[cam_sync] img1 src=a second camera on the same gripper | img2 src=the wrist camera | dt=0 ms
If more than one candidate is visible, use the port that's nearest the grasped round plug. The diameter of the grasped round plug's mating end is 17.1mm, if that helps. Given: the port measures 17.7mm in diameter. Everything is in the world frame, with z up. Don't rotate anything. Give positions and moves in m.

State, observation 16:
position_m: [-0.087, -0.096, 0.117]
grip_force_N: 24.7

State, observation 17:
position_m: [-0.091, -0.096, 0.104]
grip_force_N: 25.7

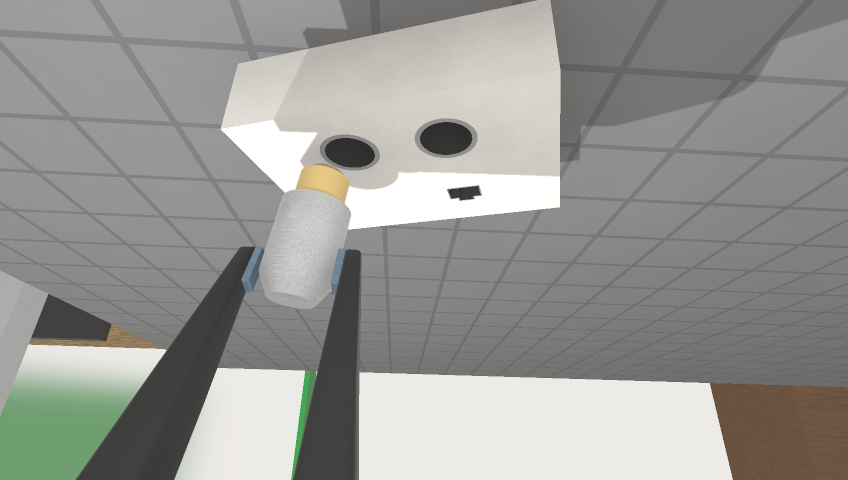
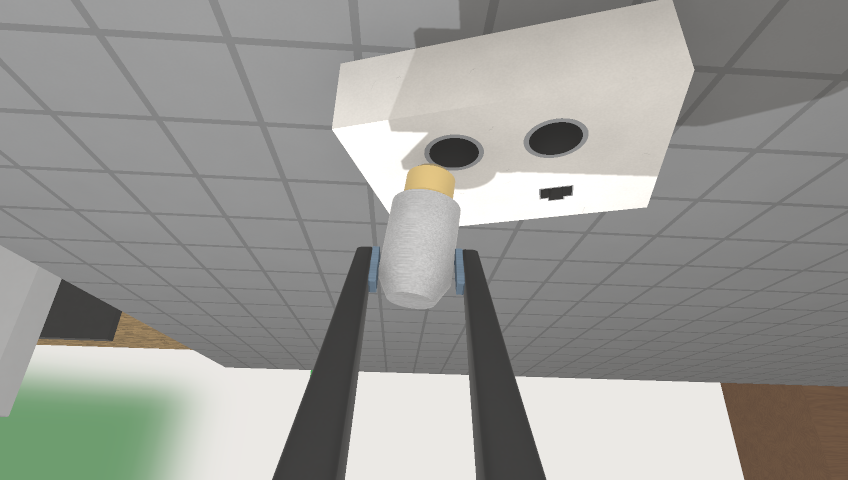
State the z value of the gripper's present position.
0.104
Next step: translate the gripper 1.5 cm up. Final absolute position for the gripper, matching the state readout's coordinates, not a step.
[-0.091, -0.096, 0.119]
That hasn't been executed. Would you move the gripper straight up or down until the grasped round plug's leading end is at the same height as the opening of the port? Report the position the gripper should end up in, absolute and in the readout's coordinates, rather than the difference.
[-0.091, -0.096, 0.096]
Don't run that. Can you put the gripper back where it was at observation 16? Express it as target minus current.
[0.004, 0.000, 0.013]
